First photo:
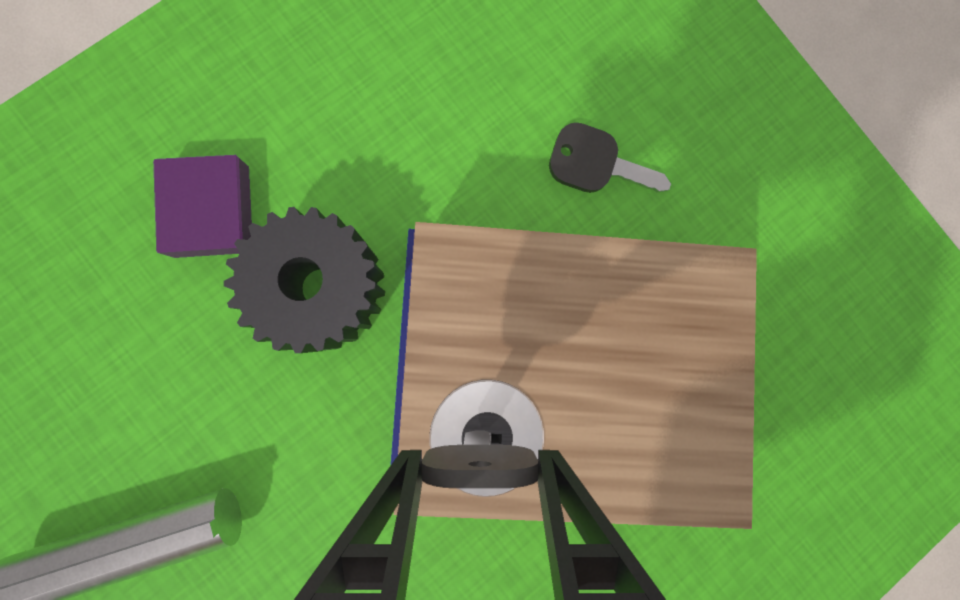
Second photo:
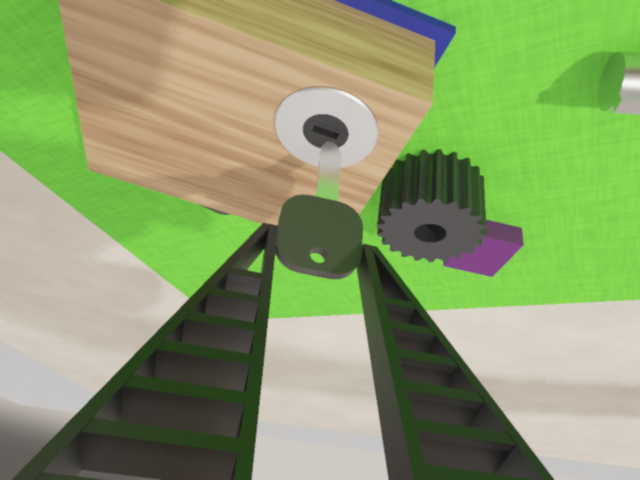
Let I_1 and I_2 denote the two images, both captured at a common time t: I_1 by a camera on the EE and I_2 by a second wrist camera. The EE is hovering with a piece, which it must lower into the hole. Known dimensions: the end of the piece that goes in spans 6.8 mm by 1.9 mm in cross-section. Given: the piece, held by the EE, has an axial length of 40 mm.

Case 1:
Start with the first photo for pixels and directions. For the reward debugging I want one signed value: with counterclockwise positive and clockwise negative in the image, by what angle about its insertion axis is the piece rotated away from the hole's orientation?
4°
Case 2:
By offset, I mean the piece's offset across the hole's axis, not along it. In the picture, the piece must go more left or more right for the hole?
More right
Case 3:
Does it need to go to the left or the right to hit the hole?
right
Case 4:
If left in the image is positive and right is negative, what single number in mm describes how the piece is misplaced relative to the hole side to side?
+2 mm
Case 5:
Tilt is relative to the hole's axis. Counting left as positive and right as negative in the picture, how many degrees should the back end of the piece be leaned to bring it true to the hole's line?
-4°
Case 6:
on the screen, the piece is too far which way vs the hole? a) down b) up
b
